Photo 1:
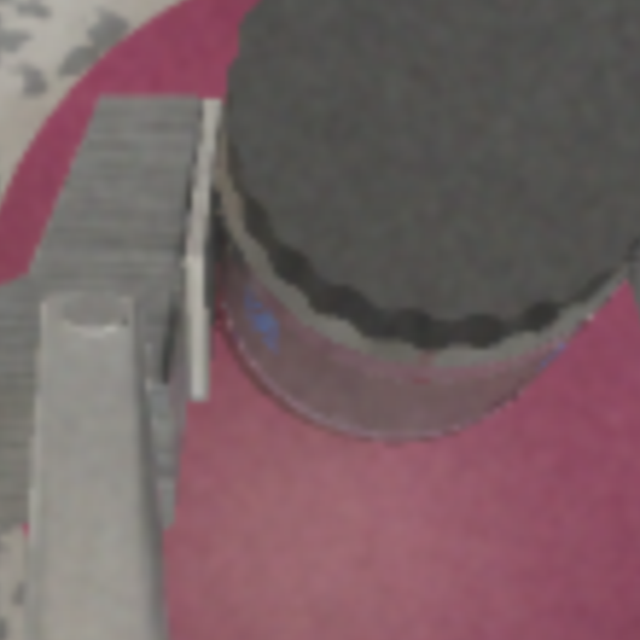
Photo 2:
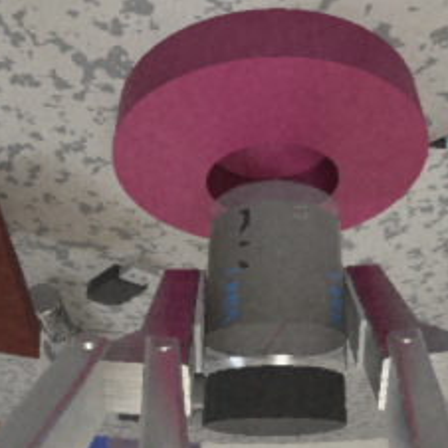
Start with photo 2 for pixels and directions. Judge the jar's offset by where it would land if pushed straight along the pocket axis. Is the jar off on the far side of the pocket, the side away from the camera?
No

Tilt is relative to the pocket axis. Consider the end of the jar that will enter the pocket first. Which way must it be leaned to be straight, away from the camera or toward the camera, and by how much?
Away from the camera, 3.3°

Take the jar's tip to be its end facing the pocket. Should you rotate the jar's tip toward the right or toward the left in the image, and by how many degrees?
Toward the left, 2.1°

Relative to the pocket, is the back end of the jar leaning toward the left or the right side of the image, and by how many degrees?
Toward the left side, 2.1 degrees
